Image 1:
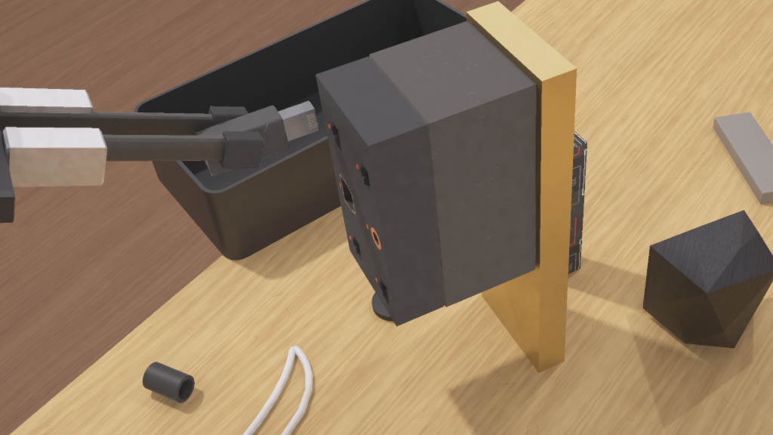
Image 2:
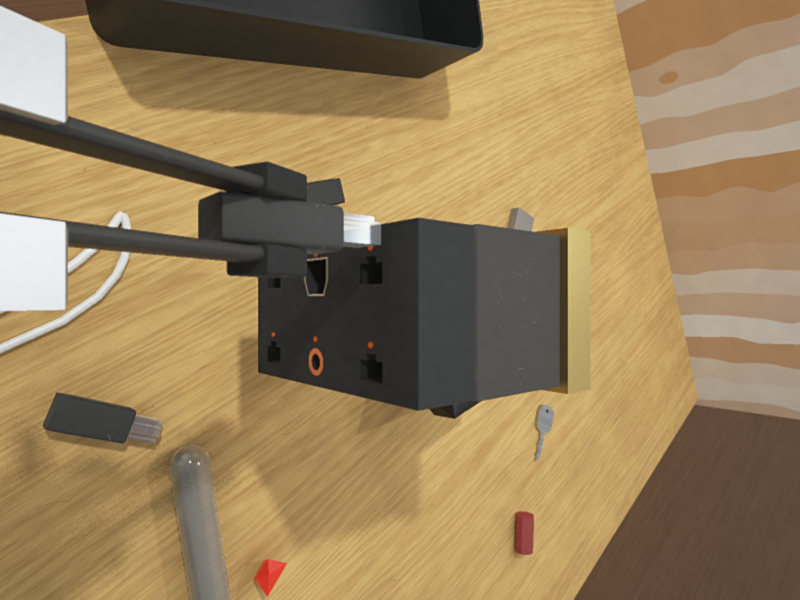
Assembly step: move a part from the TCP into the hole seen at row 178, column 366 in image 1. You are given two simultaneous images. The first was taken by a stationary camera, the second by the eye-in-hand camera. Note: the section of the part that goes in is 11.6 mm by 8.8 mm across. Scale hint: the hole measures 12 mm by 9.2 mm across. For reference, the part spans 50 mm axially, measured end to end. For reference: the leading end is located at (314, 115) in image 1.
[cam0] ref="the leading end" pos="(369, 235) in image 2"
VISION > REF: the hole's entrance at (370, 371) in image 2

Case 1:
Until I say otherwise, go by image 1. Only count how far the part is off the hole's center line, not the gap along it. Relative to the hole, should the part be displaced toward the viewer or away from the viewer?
Toward the viewer
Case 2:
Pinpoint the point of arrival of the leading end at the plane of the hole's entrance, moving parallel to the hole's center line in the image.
(325, 111)
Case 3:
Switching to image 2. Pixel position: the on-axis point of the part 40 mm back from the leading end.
(246, 223)
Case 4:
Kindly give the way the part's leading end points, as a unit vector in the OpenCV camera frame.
[0.76, 0.00, 0.65]
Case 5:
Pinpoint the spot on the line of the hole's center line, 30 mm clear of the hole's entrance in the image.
(287, 380)
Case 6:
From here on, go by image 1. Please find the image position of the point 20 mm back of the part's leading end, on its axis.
(270, 130)
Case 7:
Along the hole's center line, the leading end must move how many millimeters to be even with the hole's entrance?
5.0 mm
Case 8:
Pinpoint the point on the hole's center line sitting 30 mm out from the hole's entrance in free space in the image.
(296, 204)
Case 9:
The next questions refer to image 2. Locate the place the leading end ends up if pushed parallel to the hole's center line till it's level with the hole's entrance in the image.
(382, 236)
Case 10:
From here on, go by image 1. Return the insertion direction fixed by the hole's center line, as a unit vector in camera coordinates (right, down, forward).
[0.91, -0.35, 0.23]
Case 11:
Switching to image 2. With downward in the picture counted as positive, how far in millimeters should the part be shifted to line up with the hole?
+43.0 mm
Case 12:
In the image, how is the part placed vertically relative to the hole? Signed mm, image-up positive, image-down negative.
+43.0 mm
